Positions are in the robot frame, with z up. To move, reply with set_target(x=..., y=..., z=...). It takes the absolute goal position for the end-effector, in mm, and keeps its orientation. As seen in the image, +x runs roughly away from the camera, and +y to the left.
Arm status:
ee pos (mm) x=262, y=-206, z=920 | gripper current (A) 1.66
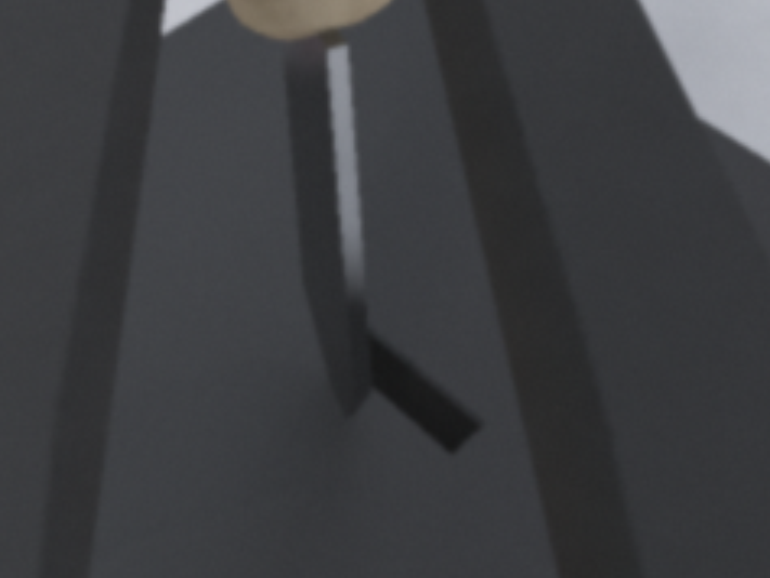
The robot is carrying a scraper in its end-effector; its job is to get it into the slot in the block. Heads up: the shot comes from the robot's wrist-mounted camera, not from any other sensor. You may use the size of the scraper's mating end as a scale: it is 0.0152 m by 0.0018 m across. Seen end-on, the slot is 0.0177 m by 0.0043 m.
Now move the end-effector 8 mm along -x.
set_target(x=254, y=-206, z=920)

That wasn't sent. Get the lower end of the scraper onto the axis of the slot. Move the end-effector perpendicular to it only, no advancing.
set_target(x=264, y=-212, z=920)
